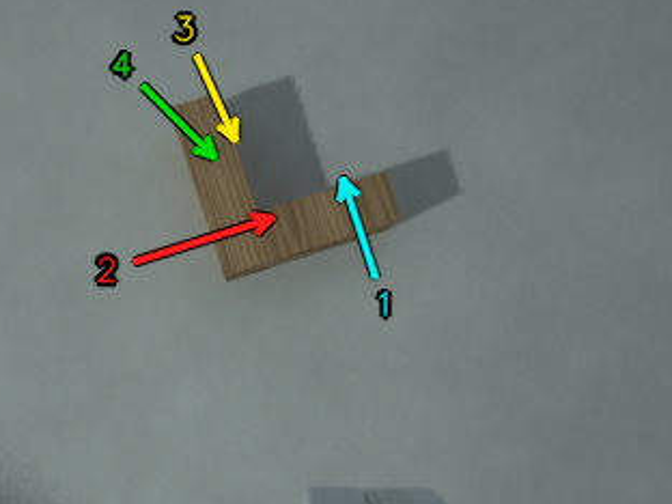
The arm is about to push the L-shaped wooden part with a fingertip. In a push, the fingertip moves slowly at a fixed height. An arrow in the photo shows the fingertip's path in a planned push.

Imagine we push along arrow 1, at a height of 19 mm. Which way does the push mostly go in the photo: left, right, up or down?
up

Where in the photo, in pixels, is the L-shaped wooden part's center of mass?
(266, 204)

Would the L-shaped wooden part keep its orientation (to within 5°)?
No.
